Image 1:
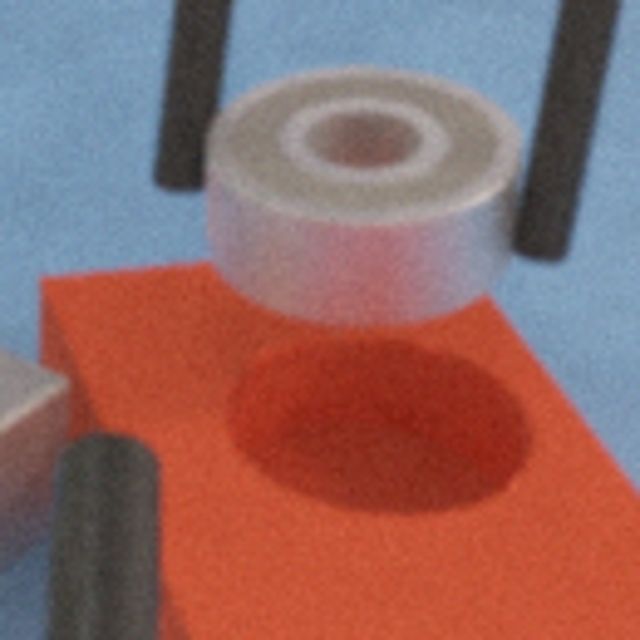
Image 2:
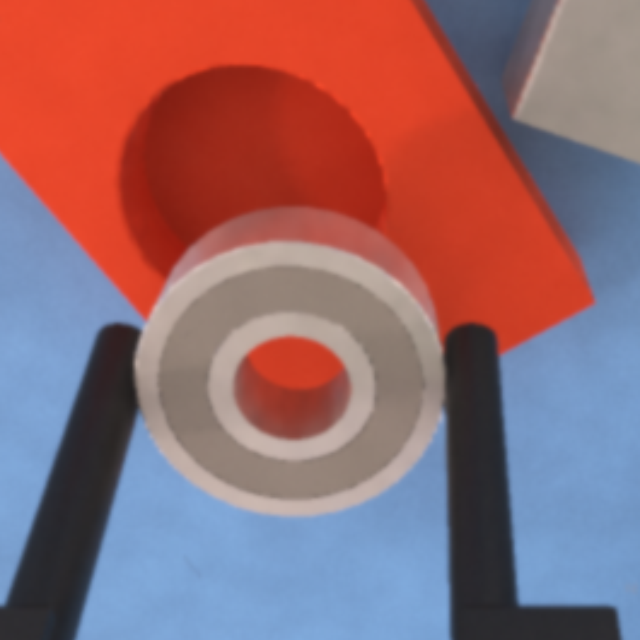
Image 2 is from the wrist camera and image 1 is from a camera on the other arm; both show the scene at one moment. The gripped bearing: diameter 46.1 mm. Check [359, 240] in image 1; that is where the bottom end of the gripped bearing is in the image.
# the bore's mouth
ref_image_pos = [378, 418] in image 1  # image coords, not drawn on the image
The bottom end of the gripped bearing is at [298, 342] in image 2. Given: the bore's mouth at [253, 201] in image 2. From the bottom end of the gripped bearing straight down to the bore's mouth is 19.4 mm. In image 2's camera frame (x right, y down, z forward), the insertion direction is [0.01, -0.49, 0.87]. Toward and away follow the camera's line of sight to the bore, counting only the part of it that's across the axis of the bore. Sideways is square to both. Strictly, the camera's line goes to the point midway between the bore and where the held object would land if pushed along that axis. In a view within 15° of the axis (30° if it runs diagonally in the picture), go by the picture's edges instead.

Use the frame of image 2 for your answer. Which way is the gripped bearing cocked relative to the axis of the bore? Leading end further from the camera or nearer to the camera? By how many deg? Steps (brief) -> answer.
If it were straight, the gripped bearing would be seen about 29° from end-on
It's seen about 25° from end-on
Its tail end leans 29 - 25 = 4° nearer to the camera, so its leading end points further from the camera
Final answer: Further, 4°
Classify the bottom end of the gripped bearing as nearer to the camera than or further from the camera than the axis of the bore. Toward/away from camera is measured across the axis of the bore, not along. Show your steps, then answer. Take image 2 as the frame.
Image 2: leading end at [298, 342], bore at [253, 201]
Image 1: leading end at [359, 240], bore at [378, 418]
Let g be the gap along the axis, d the offset away from image 2's camera, and s the offset to the right in image 2
s ≈ 14.8 mm
In image 2 it looks 17.6 mm out along the axis: 0.37 g + 0.92 d - 0.11 s = 17.6
In image 1 it looks 26.4 mm out along the axis: 0.83 g + 0.49 d + 0.27 s = 26.4
Solving: g = 19.2 mm, d = 13.2 mm
Final answer: Further
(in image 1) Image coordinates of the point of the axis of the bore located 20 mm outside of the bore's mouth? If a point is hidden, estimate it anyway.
[395, 304]
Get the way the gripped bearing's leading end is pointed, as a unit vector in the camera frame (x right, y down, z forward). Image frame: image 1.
[0.03, 0.77, 0.64]
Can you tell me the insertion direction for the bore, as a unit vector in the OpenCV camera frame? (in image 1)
[-0.06, 0.79, 0.61]
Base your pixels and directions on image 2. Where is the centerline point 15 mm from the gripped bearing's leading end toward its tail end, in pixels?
[293, 382]
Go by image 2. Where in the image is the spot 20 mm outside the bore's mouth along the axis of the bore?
[232, 245]
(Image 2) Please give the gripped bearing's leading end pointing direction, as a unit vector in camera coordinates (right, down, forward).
[-0.06, -0.43, 0.90]
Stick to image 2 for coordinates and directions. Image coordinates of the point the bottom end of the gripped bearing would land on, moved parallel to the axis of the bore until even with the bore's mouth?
[311, 292]
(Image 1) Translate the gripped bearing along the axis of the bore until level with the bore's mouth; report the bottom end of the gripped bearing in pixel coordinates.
[345, 347]
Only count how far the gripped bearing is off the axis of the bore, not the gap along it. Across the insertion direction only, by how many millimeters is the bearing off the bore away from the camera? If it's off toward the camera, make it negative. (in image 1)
+18.5 mm
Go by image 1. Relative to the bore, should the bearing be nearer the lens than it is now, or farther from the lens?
Nearer
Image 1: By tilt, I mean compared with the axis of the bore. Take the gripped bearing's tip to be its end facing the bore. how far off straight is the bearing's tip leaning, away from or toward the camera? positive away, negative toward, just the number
+3°
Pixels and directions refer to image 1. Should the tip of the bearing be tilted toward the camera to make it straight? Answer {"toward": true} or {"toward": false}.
{"toward": true}
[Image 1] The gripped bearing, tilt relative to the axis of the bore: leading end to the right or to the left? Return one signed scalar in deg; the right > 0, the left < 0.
4
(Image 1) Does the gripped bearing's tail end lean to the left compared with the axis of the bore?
Yes
